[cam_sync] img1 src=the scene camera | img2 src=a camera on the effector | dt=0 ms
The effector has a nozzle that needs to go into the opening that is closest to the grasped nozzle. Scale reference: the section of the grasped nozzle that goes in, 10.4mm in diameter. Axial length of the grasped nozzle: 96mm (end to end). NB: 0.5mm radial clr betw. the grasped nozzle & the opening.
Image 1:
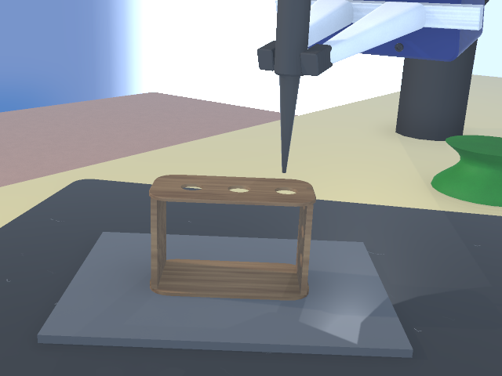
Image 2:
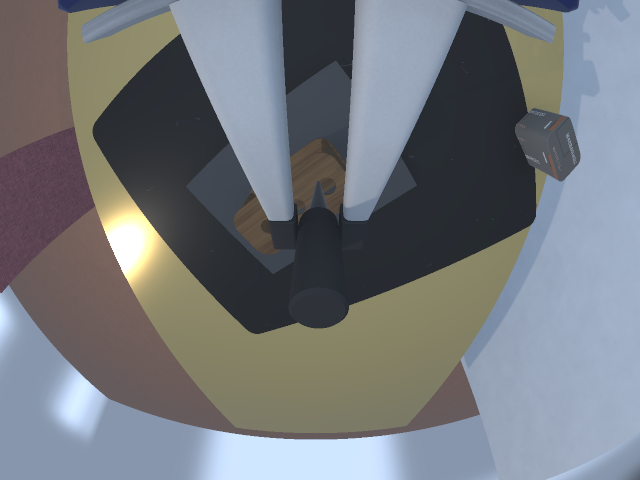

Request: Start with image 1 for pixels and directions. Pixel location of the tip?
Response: (283, 172)

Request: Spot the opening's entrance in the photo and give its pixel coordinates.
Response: (286, 190)

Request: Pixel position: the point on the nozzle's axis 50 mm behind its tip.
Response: (290, 72)

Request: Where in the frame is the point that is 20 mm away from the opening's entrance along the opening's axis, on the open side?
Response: (288, 151)

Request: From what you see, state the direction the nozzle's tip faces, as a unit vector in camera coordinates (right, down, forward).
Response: [-0.04, 0.95, 0.29]

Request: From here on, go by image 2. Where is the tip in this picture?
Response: (318, 182)

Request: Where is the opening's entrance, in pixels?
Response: (327, 186)

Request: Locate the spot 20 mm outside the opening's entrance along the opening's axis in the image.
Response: (328, 199)

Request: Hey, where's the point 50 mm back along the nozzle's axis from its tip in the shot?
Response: (318, 224)

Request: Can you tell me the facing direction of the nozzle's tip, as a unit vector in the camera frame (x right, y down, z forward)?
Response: [-0.01, -0.53, 0.84]

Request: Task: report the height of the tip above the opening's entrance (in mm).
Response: 7.3 mm

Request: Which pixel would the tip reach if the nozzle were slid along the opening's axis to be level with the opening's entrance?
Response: (318, 178)

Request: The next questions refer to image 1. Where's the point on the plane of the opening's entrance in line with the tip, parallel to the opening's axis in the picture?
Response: (283, 186)

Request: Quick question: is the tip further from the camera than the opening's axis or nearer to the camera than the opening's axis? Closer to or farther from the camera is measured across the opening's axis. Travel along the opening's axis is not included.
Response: Further

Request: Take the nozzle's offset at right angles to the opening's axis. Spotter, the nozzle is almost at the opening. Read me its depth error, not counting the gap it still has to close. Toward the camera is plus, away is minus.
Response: -7.1 mm
